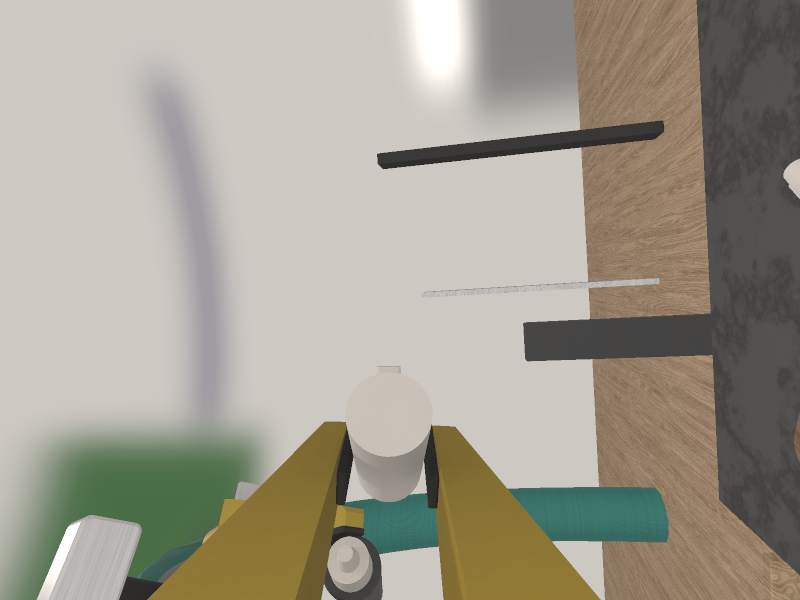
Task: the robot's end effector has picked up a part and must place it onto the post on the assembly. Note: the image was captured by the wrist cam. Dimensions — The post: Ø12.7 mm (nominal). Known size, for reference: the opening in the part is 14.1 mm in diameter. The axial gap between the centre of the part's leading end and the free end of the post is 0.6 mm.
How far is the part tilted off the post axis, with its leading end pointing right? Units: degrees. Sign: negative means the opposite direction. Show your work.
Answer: Leading end at [389, 468]
30 mm back along its center line: [389, 433]
If it were straight, that would be at [390, 428]
The difference has a component of 1.1 px left
At about 4.41 px/mm, that's 1.1 / 4.41 = 0.2 mm
Its rear end leans asin(0.2 / 30) = 0° that way
Final answer: 0
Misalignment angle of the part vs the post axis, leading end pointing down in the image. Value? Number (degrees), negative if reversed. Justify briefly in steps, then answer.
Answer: Leading end at [389, 468]
30 mm back along its center line: [389, 433]
If it were straight, that would be at [390, 428]
The difference has a component of 4.7 px down in the image
At about 4.28 px/mm, that's 4.7 / 4.28 = 1.1 mm
Its rear end leans asin(1.1 / 30) = 2° that way, so its leading end points up in the image
Final answer: -2
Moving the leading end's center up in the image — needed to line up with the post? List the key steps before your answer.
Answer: Leading end at [389, 468], post at [345, 553]
Gap along the axis ≈ 0.6 mm
Pushed straight on, it lands at [389, 469]
Its miss has a component of 84.5 px up in the image
Scale that way ≈ 4.01 px/mm
Offset = 84.5 / 4.01 = 21.1 mm
Final answer: no
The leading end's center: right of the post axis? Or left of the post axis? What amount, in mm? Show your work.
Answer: Leading end at [389, 468], post at [345, 553]
Gap along the axis ≈ 0.6 mm
Pushed straight on, it lands at [389, 469]
Its miss has a component of 40.5 px right
Scale that way ≈ 3.75 px/mm
Offset = 40.5 / 3.75 = 10.8 mm
Final answer: 10.8 mm right
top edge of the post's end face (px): [346, 545]
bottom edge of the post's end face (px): [345, 561]
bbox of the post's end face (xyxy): [337, 545, 353, 561]
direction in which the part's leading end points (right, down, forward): [-0.02, 0.56, 0.83]
